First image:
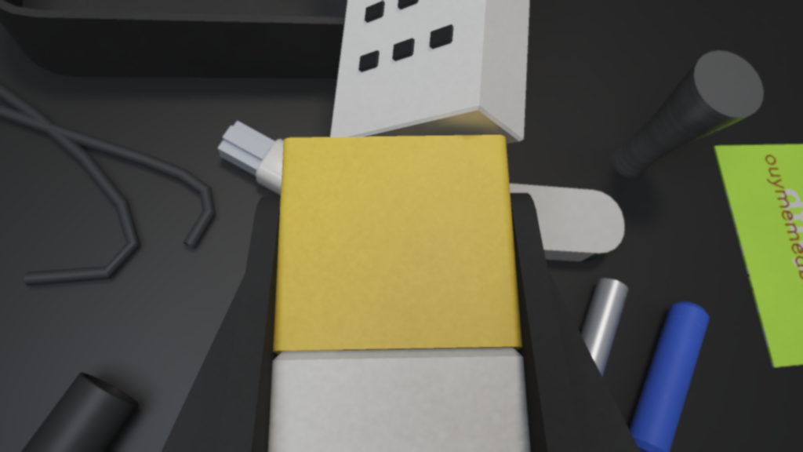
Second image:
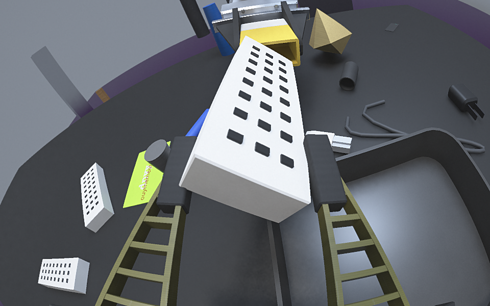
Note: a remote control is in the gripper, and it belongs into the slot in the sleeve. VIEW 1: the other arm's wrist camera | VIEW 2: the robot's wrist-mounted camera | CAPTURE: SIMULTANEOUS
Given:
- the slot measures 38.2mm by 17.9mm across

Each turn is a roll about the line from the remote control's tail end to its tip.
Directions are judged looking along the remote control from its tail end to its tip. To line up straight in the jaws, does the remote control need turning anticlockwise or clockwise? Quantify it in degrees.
Anticlockwise, 30°
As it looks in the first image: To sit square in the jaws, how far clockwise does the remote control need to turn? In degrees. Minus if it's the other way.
30
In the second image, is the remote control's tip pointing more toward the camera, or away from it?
Away
